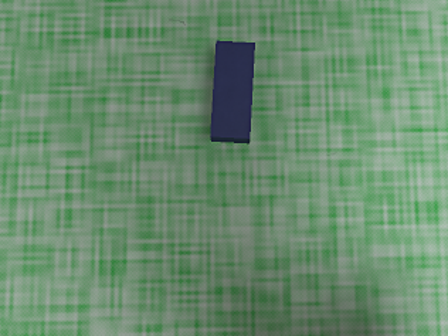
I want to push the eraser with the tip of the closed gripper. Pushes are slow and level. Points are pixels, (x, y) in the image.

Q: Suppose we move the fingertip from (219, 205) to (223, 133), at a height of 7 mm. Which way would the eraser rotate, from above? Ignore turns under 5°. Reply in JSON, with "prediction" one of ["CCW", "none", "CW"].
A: {"prediction": "none"}
